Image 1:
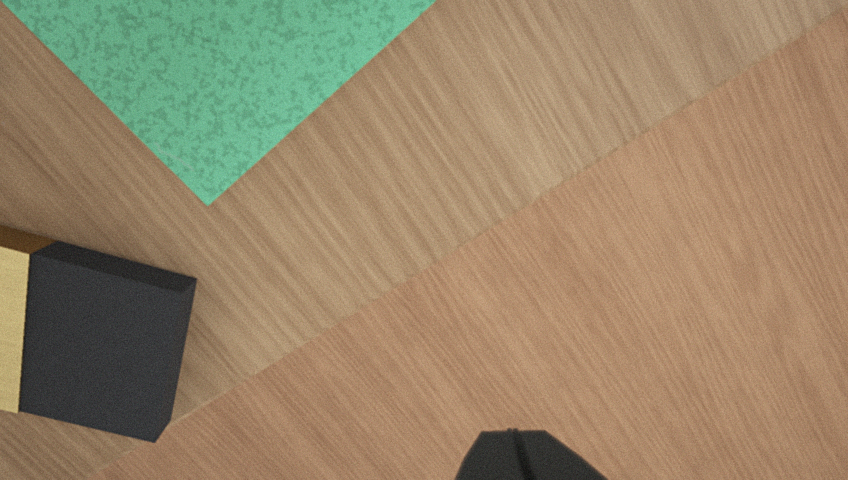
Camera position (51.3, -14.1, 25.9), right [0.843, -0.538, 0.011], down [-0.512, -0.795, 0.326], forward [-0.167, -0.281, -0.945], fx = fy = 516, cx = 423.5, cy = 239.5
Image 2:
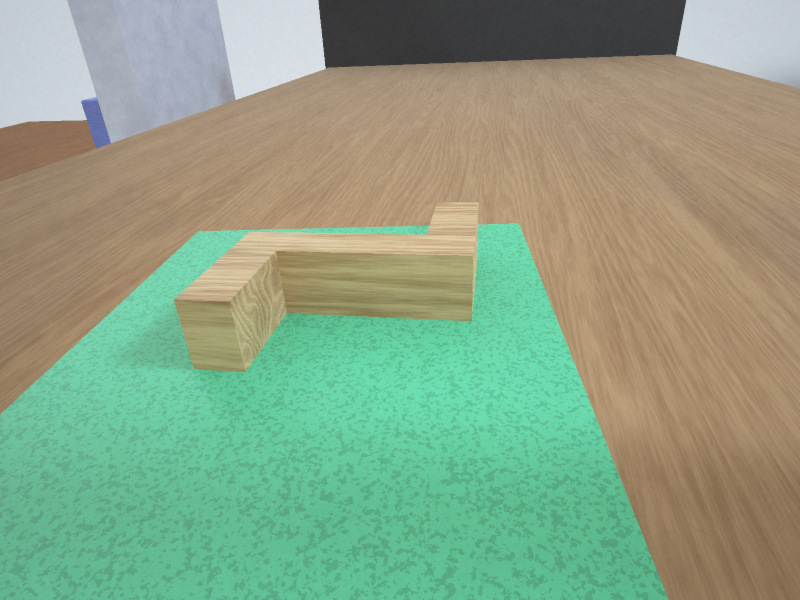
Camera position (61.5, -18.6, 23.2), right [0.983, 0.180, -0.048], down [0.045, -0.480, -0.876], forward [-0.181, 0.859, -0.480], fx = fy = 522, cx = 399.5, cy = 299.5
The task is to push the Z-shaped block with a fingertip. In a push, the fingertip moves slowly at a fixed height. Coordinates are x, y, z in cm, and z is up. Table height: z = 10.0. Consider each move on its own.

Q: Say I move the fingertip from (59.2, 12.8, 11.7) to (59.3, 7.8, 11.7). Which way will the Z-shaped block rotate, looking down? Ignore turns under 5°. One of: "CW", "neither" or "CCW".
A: CW

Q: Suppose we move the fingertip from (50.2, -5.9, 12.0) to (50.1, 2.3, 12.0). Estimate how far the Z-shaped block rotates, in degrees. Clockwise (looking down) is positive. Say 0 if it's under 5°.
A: 21

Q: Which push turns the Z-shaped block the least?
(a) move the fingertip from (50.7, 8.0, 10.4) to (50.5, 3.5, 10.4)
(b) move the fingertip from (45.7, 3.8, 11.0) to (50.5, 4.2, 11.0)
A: (b)

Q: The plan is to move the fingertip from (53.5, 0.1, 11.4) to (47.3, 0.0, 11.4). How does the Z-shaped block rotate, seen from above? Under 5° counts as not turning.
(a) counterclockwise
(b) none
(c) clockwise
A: c

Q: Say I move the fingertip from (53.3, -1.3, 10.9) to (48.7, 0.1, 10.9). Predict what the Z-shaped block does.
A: It slides, and turns clockwise by about 20° (seen from above).

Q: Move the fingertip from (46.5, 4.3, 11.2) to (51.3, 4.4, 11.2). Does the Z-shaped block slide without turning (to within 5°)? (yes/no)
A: yes

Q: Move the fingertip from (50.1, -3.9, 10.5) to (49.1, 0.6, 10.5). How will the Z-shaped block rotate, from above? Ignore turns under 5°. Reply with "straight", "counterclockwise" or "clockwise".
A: clockwise

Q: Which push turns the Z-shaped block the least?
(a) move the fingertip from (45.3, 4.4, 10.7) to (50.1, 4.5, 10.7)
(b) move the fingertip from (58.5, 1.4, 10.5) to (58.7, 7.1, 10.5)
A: (a)
